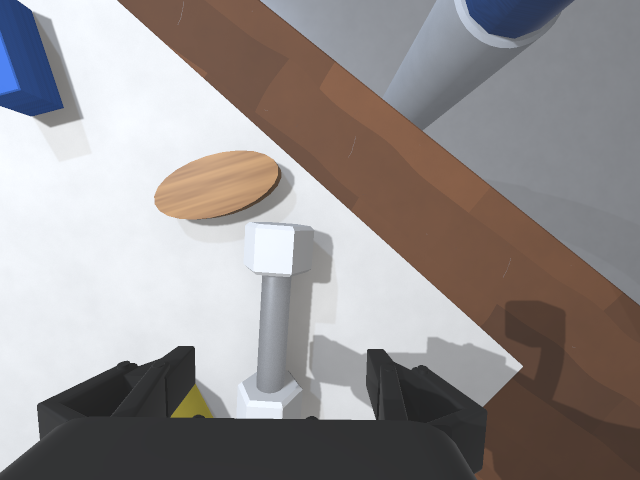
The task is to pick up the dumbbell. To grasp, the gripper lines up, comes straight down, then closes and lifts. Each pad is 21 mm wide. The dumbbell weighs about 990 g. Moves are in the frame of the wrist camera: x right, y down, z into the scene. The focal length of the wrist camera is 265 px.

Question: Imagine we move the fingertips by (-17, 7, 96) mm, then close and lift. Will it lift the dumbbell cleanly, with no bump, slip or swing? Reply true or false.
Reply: true
